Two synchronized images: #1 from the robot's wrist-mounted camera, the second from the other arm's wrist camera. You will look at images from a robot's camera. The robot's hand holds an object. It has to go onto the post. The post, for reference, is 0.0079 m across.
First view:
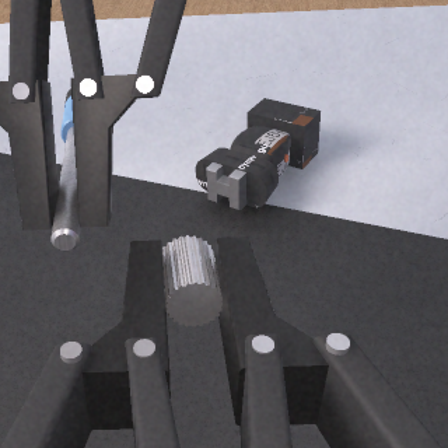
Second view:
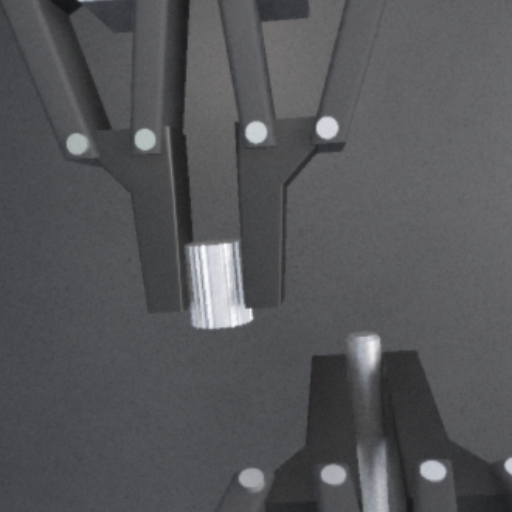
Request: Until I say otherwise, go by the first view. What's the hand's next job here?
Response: Move the object 33 mm to the left and 2 mm toward the viewer. Then guide it straight on.
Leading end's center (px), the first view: (186, 257)
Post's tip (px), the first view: (65, 242)
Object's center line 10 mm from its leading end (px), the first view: (190, 281)
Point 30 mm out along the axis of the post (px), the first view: (55, 322)
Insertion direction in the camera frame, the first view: [-0.01, -0.56, 0.83]
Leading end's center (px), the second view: (222, 321)
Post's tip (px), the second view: (362, 334)
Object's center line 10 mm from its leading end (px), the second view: (217, 280)
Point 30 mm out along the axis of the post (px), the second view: (355, 203)
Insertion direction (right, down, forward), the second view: [0.07, 0.99, 0.14]
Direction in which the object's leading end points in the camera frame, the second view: [0.09, 0.98, 0.17]
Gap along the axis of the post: 4 mm
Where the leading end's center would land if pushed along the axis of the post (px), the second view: (223, 338)
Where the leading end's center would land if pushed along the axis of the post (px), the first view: (185, 247)
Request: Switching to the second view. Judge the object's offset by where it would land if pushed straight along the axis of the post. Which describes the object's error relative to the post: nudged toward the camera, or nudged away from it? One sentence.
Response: It's nudged away from the camera.
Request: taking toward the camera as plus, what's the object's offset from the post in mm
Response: -5 mm
